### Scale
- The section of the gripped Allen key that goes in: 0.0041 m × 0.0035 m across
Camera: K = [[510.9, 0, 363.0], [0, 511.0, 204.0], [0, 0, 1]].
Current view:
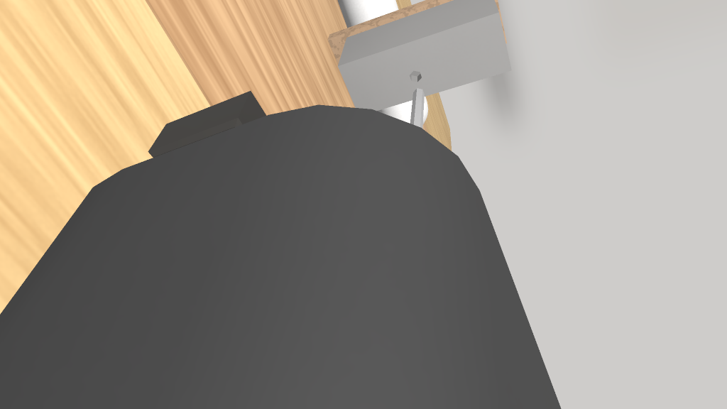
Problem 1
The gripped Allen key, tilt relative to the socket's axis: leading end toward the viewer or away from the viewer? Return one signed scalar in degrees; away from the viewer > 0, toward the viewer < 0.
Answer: 4
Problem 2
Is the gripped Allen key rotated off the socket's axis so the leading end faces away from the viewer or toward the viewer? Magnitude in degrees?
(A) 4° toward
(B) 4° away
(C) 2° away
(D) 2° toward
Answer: B
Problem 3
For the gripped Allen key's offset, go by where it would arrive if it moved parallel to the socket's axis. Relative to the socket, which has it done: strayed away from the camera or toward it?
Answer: away
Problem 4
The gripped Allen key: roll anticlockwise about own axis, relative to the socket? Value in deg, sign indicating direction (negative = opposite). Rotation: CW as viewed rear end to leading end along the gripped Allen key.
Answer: 3
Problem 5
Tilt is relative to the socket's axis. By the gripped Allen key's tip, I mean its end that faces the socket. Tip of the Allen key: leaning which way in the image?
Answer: Right
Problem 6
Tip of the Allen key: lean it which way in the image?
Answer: Left
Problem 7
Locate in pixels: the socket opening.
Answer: (415, 76)
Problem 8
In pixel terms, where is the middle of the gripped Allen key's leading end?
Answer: (418, 93)
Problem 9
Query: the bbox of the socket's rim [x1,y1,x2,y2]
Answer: [409, 70, 421, 81]
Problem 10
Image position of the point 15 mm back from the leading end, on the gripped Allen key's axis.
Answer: (417, 110)
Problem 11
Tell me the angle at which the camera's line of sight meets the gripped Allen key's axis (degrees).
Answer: 22
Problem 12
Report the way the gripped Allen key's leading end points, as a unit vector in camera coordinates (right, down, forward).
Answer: [0.12, -0.56, 0.82]
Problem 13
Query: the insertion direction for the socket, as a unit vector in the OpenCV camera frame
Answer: [0.09, -0.62, 0.78]
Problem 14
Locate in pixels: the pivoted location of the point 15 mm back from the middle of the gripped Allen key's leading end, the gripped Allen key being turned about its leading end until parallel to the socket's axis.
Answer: (418, 113)
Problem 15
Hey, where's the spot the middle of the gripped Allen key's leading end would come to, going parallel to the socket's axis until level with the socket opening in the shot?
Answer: (418, 85)
